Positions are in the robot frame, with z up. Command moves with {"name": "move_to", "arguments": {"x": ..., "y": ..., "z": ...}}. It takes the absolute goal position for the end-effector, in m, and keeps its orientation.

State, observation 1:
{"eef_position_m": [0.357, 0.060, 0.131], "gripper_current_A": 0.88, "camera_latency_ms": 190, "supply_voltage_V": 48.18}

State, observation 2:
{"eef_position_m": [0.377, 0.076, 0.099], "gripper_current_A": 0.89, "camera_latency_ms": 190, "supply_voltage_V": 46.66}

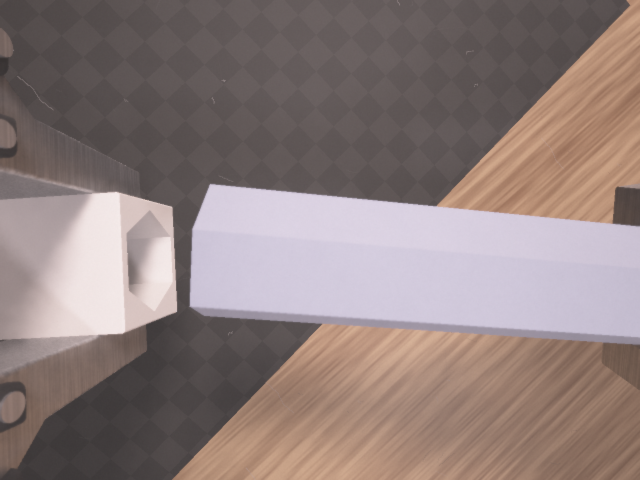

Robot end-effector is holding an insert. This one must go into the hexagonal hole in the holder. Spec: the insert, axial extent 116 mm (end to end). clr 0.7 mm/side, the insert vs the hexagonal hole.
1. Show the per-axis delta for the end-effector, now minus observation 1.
[0.020, 0.016, -0.032]
